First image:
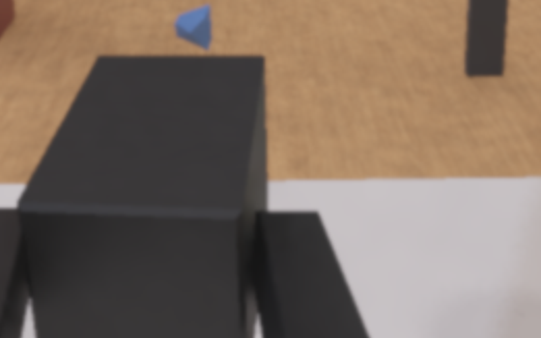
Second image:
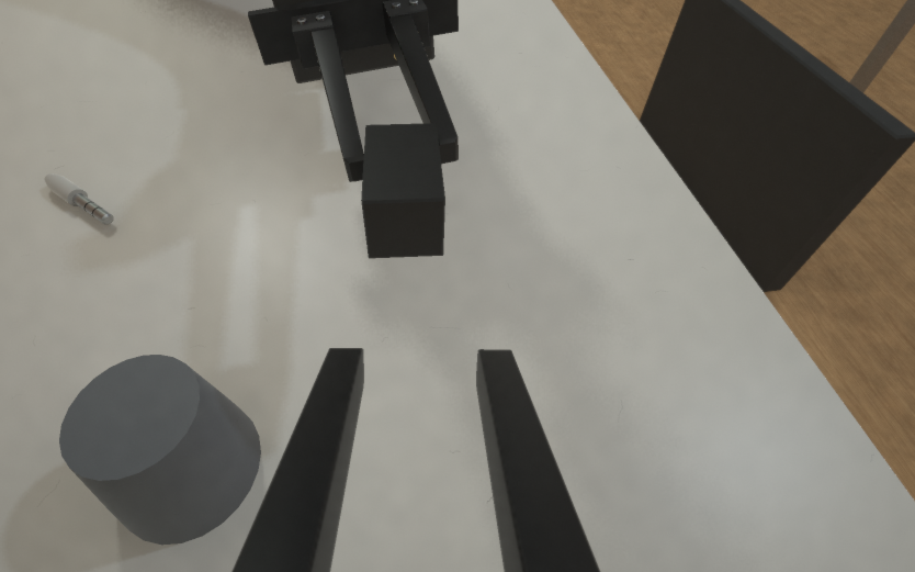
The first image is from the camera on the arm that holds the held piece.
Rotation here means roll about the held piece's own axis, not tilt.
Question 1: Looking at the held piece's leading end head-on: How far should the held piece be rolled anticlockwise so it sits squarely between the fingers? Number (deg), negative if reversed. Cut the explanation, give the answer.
5
